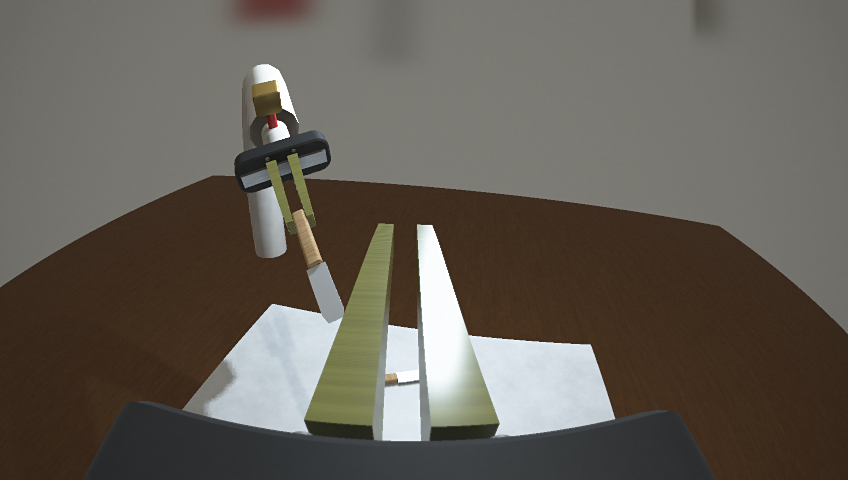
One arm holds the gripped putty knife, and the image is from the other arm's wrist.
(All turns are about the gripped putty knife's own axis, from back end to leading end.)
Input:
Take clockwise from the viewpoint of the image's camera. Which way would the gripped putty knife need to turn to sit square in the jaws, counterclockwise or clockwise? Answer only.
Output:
Clockwise
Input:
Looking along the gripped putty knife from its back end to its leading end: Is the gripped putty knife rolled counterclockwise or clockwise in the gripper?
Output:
Clockwise
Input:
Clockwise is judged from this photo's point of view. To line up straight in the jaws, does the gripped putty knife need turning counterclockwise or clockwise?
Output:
Clockwise
